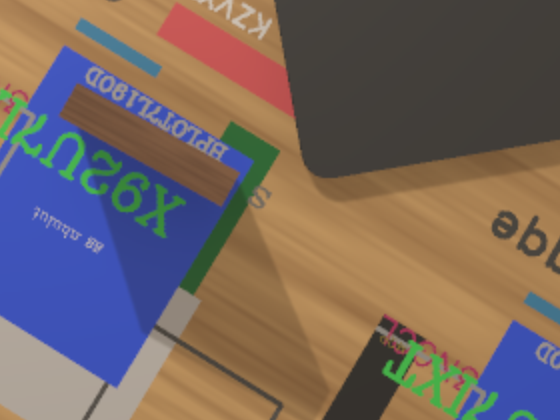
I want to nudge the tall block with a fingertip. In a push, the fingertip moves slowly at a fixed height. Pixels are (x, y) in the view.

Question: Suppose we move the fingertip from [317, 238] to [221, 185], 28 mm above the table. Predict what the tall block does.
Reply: It slides along with almost no turn.

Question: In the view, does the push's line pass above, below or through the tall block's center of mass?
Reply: Through it
